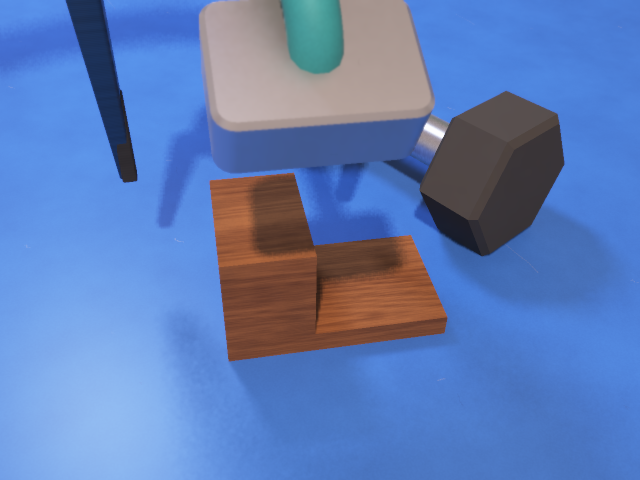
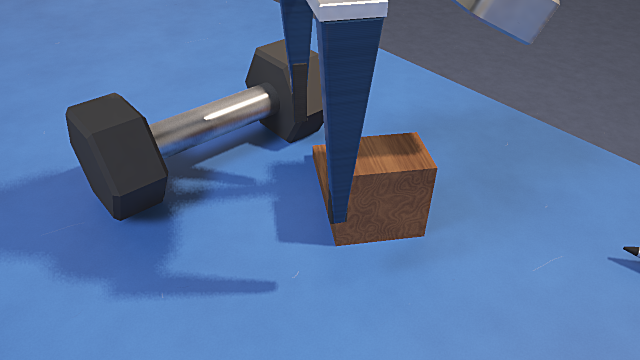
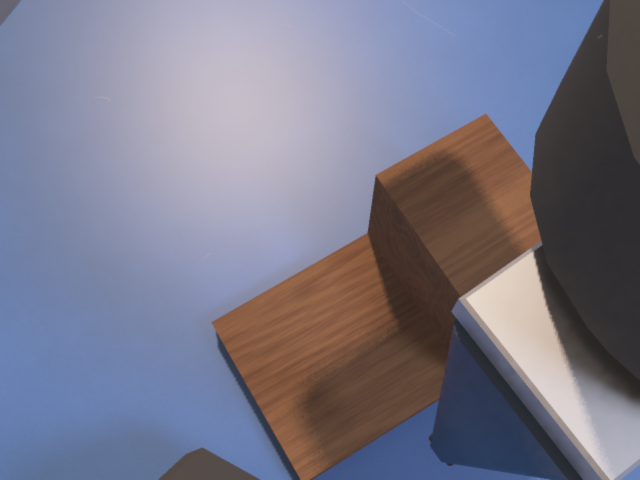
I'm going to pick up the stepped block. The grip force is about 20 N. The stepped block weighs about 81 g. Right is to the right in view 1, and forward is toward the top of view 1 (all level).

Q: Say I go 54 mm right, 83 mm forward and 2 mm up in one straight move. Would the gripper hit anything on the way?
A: No
